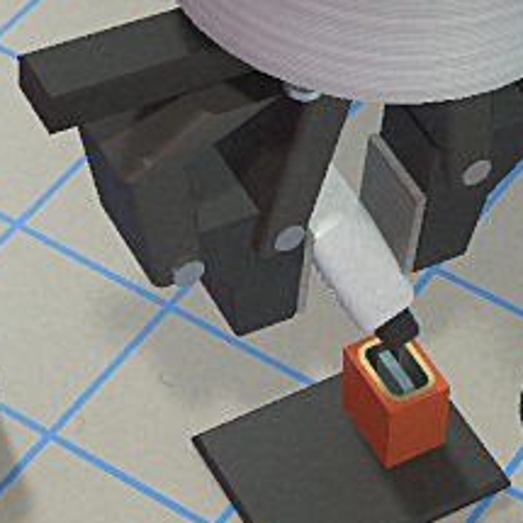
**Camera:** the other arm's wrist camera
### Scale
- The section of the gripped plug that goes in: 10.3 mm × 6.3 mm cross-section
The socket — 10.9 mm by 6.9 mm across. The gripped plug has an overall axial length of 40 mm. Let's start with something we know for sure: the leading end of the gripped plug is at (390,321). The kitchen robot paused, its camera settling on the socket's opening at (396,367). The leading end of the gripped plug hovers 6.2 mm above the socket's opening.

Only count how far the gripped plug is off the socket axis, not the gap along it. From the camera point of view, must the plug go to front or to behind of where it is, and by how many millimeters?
To front, 4.1 mm
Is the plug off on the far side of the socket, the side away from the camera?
Yes
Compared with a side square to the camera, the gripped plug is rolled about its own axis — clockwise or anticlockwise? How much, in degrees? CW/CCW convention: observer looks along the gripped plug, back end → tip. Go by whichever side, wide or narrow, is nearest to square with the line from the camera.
4° anticlockwise
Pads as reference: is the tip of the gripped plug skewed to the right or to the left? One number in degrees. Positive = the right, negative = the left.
+26
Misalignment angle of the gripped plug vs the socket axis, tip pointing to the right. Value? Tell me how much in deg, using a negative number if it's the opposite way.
+18
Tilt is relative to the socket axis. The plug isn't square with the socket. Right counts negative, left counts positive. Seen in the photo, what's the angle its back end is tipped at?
18°
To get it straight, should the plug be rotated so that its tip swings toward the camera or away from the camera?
Toward the camera
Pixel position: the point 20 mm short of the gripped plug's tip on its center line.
(352,260)
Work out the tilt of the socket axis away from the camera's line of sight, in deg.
38
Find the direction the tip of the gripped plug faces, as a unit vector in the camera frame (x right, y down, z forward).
[0.30, 0.38, 0.87]
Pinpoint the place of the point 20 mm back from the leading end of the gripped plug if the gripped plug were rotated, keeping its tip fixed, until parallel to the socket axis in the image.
(396,235)
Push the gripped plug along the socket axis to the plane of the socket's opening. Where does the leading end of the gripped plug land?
(389,346)
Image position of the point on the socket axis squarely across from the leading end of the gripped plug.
(398,342)
